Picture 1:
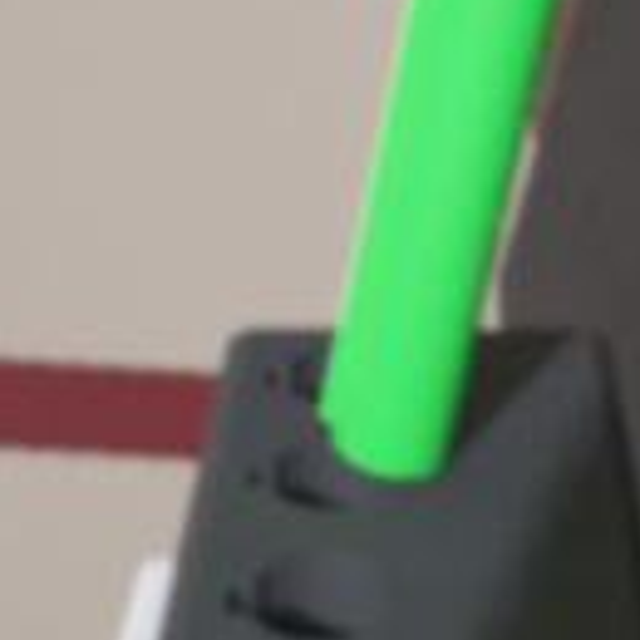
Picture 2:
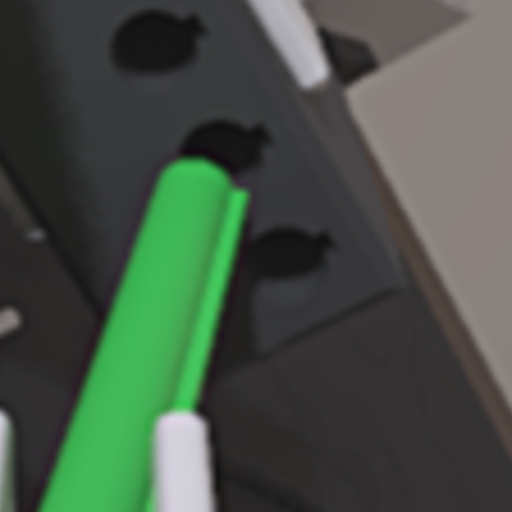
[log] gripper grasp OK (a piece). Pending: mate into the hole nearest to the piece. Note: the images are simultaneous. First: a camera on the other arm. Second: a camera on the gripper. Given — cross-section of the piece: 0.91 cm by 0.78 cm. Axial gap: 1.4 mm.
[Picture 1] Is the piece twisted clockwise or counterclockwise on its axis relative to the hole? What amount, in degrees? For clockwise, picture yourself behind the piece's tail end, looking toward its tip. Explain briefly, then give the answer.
Across its tip, its midline runs from (336, 414) to (448, 471)
Matched to the hole, that would run from (325, 430) to (457, 454)
So it's rolled about 31° clockwise
=> clockwise, 31 degrees
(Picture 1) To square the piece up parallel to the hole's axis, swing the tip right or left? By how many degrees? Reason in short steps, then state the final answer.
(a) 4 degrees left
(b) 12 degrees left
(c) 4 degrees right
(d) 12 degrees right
Tip at (391, 442)
20 mm back along its center line: (454, 171)
If it were straight, that would be at (388, 166)
The difference has a component of 65.5 px right
At about 15.75 px/mm, that's 65.5 / 15.75 = 4.2 mm
Its tail end leans asin(4.2 / 20) = 12° that way, so its tip points left
=> d
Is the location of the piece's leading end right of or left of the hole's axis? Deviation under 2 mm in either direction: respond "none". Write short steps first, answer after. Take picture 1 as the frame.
Tip at (391, 442), hole at (333, 472)
Gap along the axis ≈ 1.4 mm
Pushed straight in, it lands at (391, 460)
Its miss has a component of 58.1 px right
Scale that way ≈ 14.95 px/mm
Offset = 58.1 / 14.95 = 3.9 mm
=> right
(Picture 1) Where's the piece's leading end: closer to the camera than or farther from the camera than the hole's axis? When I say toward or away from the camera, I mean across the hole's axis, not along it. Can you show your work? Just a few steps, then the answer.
Picture 1: tip at (391, 442), hole at (333, 472)
Picture 2: tip at (195, 195), hole at (220, 160)
Let g be the gap along the axis, d the offset away from picture 1's camera, and s the offset to the right in picture 1
s ≈ 3.9 mm
In picture 1 it looks 1.8 mm out along the axis: 0.85 g + 0.53 d - 0.01 s = 1.8
In picture 2 it looks 3.3 mm out along the axis: 0.38 g + 0.82 d + 0.43 s = 3.3
Solving: g = 1.3 mm, d = 1.4 mm
=> farther
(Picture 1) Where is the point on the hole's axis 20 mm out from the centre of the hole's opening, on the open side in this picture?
(327, 196)
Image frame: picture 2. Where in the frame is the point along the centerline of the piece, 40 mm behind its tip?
(116, 447)
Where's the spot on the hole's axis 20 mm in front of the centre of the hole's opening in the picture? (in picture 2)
(228, 245)
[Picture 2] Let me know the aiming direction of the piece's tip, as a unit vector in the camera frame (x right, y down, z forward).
[0.22, -0.35, 0.91]
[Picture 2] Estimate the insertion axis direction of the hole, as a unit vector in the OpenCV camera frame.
[0.05, -0.25, 0.97]
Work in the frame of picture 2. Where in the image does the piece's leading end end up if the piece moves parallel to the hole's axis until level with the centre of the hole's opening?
(195, 190)
